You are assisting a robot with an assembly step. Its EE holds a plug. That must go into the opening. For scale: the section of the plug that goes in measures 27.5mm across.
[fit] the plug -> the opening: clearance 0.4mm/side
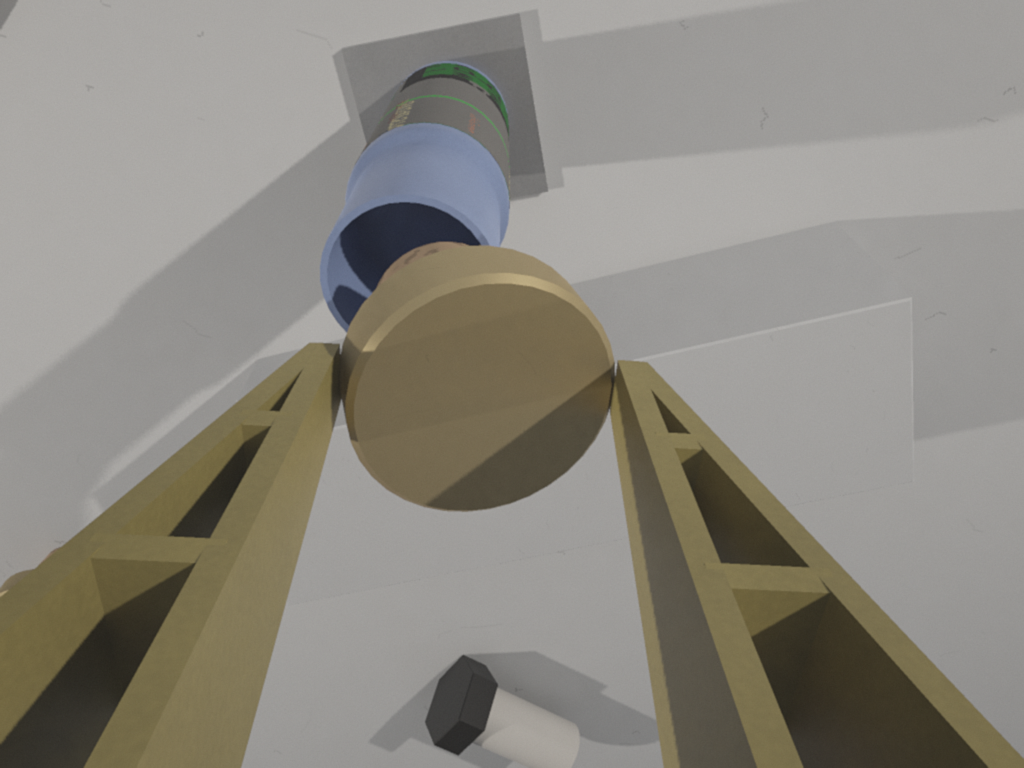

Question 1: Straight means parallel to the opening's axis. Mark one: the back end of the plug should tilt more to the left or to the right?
left

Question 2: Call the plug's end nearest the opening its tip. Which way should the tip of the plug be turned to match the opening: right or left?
Right

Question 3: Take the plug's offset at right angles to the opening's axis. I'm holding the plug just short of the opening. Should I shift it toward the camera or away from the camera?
I should shift it toward the camera.

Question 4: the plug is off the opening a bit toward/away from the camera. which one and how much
away, 1.6 mm

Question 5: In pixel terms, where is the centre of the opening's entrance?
(409, 281)

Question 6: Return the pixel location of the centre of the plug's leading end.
(442, 308)

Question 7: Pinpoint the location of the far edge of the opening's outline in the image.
(396, 352)

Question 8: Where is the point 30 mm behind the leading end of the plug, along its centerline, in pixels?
(484, 398)

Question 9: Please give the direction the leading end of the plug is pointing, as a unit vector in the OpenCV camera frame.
[-0.26, -0.50, 0.83]

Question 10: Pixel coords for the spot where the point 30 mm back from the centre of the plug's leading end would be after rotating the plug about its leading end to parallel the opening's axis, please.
(428, 400)

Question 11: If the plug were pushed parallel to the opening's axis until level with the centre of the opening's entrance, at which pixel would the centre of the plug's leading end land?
(444, 297)
